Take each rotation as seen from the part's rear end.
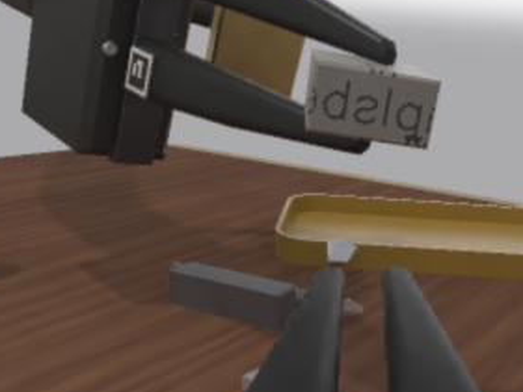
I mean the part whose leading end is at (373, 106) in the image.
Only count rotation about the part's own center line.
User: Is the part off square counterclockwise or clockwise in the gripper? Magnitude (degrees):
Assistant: Clockwise, 6.9 degrees
